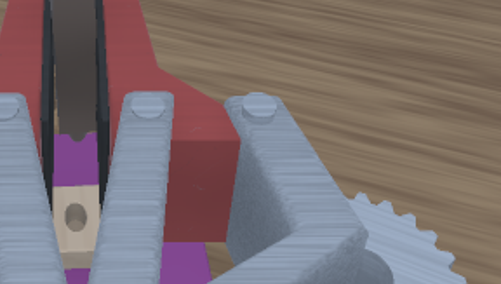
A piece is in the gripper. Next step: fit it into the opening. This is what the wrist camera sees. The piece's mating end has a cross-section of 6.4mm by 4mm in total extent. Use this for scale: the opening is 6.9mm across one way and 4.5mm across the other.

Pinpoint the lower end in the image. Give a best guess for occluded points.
(77, 131)

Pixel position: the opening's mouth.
(75, 216)

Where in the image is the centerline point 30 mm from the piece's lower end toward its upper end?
(72, 18)

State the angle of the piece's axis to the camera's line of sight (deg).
36°

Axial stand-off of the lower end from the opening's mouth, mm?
29 mm

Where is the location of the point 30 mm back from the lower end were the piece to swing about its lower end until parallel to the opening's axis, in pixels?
(75, 6)

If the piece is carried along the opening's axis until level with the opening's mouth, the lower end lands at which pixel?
(78, 230)

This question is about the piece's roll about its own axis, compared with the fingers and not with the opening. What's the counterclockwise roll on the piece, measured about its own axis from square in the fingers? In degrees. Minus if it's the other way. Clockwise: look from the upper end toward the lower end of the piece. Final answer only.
5

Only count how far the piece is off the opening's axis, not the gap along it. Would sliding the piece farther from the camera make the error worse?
No

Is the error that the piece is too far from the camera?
No

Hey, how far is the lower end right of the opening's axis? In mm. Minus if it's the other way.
0

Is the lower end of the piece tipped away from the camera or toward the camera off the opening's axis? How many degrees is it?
Away, 5°

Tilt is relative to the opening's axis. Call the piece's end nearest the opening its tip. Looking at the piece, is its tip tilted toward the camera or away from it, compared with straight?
away

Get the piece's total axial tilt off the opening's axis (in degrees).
5°
